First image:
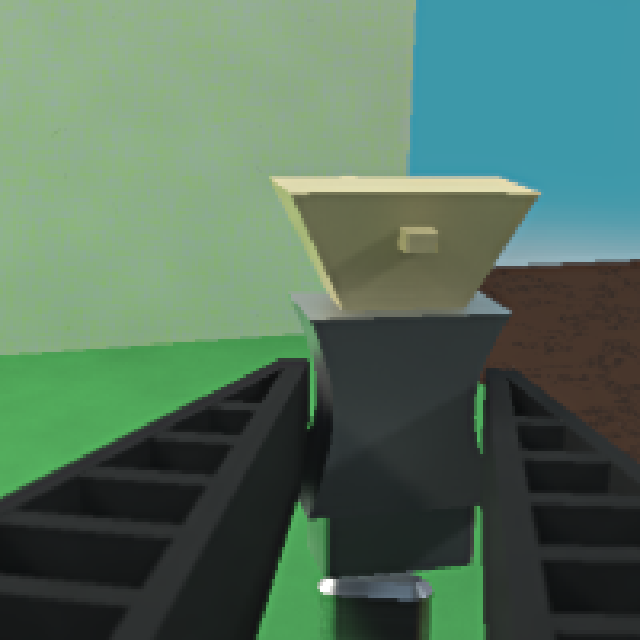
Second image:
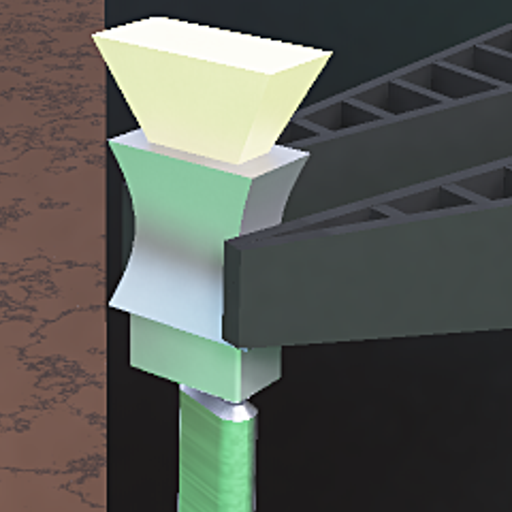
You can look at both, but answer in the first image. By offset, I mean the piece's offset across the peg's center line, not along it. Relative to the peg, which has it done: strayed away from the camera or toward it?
away
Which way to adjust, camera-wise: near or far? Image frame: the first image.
Near.
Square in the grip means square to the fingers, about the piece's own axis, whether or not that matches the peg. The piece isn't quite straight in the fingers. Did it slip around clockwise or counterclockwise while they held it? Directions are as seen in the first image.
It slipped around counterclockwise, 19.2 degrees.
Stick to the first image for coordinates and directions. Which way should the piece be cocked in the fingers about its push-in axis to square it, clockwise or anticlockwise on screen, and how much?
clockwise, 19.2°
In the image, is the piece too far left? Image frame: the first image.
No
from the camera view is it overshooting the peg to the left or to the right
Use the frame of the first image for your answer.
to the right
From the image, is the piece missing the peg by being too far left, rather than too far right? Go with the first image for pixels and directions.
No
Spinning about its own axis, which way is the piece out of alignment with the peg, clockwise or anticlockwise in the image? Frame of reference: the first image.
It's out anticlockwise.
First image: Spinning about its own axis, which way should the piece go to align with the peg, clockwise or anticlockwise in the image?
It should go clockwise.
